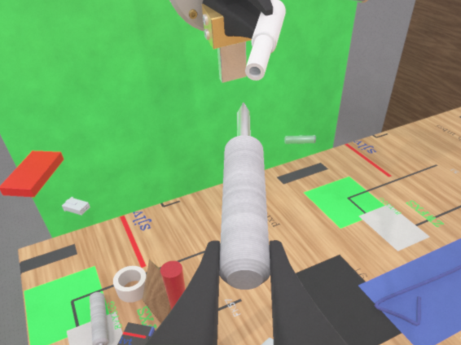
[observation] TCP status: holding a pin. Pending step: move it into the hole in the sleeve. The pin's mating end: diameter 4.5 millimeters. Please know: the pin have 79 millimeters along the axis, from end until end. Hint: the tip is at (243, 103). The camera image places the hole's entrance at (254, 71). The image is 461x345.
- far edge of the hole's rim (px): (253, 76)
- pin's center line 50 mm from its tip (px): (244, 196)
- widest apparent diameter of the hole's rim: 12 px
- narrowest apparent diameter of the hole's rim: 10 px
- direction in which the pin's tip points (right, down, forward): [0.02, -0.75, 0.66]
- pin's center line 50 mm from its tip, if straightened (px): (209, 209)
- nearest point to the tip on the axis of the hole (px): (243, 108)
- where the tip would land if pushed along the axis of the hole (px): (255, 66)
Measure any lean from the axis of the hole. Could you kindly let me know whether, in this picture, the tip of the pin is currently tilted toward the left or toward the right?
The tip is tilted toward the left.
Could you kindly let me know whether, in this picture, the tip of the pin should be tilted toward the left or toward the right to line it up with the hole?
The tip should be tilted toward the right.
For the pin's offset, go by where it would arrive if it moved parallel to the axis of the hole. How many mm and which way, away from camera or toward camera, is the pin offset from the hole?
2 mm toward the camera.
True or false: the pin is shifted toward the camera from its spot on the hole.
True
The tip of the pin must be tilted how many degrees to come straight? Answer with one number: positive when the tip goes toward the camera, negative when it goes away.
+12°
